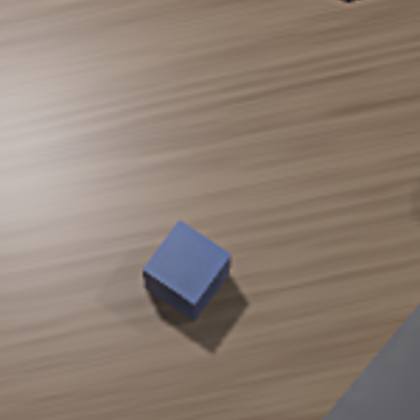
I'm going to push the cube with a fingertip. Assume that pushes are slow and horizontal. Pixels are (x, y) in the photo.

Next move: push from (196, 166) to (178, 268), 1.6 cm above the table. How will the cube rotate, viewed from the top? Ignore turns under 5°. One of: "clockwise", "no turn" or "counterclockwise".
counterclockwise
